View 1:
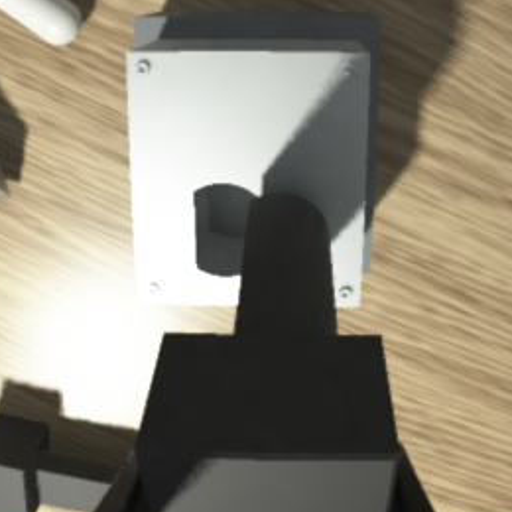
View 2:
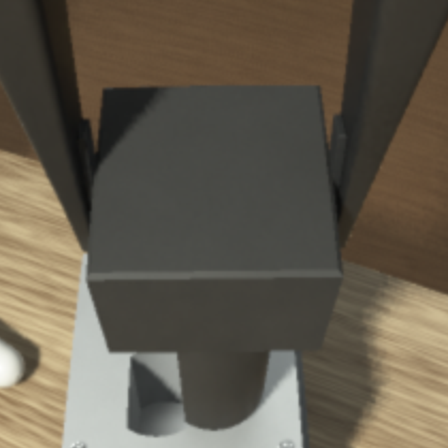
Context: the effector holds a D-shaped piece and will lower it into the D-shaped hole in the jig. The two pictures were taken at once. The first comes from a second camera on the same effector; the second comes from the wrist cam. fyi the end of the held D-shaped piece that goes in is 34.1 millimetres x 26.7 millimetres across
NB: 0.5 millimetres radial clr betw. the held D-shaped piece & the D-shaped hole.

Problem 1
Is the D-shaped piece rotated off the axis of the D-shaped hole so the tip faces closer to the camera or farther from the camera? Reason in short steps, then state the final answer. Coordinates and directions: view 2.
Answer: If it were straight, the D-shaped piece would be seen about 30° from end-on
It's seen about 20° from end-on
Its tail end leans 30 - 20 = 10° closer to the camera, so its tip points farther from the camera
Answer: Farther
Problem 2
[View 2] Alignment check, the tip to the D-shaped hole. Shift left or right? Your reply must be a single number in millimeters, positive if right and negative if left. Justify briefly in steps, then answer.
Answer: Tip at (213, 383), D-shaped hole at (157, 391)
Gap along the axis ≈ 4.3 mm
Pushed straight in, it lands at (214, 389)
Its miss has a component of 56.3 px right
Scale that way ≈ 2.91 px/mm
Offset = 56.3 / 2.91 = 19.3 mm
Answer: -19.3
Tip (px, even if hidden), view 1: (279, 236)
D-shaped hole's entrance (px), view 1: (223, 231)
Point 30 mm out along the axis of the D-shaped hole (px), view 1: (213, 265)
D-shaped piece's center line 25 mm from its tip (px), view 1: (277, 276)
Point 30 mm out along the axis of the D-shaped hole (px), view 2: (150, 344)
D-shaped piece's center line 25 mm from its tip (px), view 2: (213, 355)
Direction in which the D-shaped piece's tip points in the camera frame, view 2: [0.00, 0.47, 0.88]
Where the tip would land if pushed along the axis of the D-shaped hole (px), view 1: (279, 231)
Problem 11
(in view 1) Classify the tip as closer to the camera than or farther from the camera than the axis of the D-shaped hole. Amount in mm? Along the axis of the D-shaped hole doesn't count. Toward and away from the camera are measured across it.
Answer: 3.7 mm closer
